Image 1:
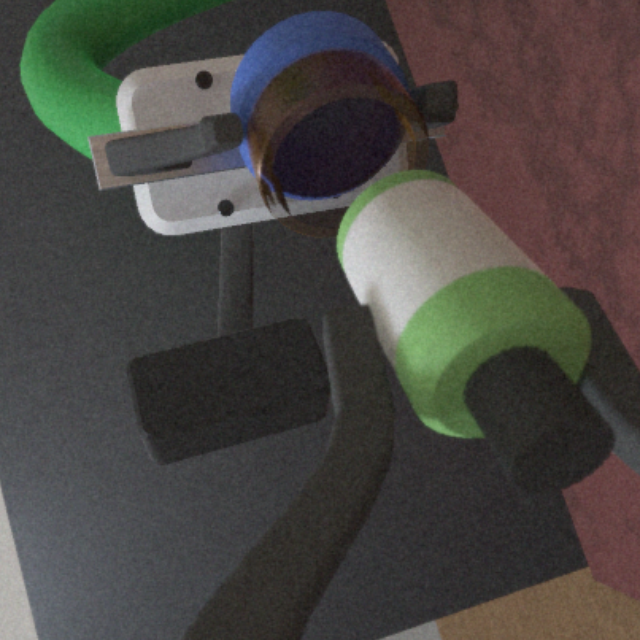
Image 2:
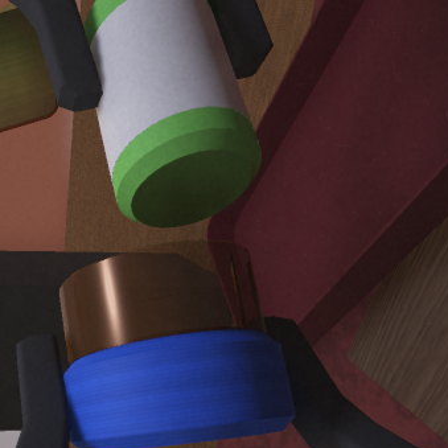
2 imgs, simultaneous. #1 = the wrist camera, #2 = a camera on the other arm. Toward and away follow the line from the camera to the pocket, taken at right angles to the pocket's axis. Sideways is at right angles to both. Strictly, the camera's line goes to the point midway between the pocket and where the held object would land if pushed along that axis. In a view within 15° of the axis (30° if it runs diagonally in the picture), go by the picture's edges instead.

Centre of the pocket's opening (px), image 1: (344, 168)
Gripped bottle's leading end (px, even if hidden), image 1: (399, 229)
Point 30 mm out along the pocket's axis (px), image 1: (398, 283)
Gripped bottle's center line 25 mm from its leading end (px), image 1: (458, 312)
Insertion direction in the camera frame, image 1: [-0.18, -0.73, 0.66]
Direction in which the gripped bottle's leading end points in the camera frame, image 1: [-0.17, -0.60, 0.78]
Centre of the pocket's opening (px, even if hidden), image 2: (150, 277)
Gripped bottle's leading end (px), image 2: (189, 192)
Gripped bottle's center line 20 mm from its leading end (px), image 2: (163, 99)
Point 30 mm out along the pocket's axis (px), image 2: (123, 118)
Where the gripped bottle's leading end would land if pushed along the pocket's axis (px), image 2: (202, 260)
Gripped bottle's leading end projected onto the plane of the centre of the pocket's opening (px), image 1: (379, 191)
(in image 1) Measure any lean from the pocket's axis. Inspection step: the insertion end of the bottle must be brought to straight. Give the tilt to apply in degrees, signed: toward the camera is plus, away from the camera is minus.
9.2°
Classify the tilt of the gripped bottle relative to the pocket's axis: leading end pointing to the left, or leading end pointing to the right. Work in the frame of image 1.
Left
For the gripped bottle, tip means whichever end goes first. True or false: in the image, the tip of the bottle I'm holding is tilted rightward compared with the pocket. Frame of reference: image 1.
False
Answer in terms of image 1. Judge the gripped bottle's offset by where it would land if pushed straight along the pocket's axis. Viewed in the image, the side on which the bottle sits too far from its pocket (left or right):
Right
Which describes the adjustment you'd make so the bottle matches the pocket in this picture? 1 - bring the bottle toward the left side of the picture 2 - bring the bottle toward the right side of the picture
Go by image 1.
1
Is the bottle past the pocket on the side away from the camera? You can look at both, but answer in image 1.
Yes
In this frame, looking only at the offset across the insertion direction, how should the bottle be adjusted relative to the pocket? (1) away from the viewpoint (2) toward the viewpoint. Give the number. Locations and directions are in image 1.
2
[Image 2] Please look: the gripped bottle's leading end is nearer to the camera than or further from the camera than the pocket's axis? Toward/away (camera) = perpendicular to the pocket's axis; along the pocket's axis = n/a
Nearer
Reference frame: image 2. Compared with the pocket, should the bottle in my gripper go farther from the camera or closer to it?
It should go farther from the camera.
